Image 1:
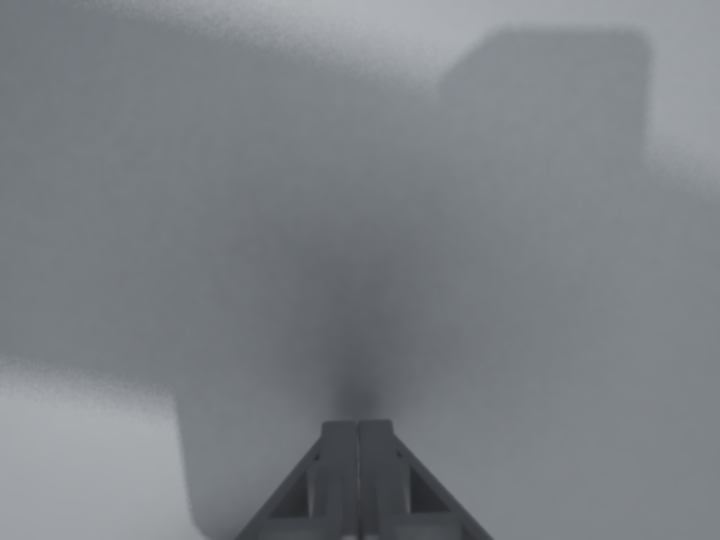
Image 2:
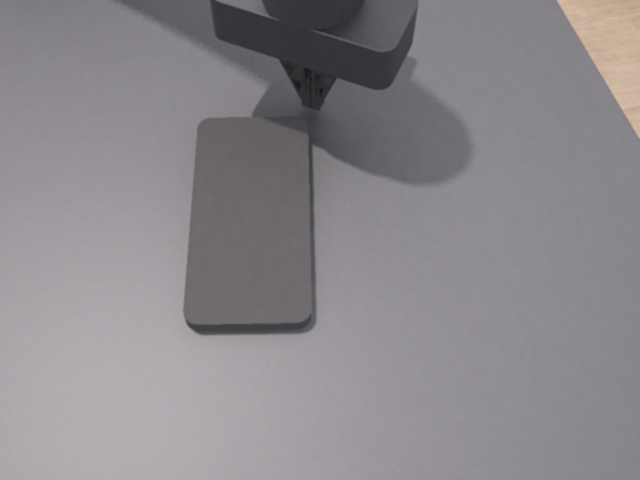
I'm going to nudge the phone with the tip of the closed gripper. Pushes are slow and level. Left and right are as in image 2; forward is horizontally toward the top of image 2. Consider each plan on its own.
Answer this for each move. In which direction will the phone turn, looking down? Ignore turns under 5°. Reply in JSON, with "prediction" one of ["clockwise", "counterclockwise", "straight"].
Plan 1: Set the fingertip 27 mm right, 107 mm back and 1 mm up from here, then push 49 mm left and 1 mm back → {"prediction": "clockwise"}
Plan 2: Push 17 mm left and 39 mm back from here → {"prediction": "straight"}
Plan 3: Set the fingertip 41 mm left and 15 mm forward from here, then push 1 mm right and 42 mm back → {"prediction": "straight"}
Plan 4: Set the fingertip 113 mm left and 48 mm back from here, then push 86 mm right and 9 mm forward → {"prediction": "clockwise"}
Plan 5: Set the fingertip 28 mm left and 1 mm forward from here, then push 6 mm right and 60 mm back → {"prediction": "clockwise"}
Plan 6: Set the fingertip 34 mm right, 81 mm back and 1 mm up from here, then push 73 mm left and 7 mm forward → {"prediction": "counterclockwise"}
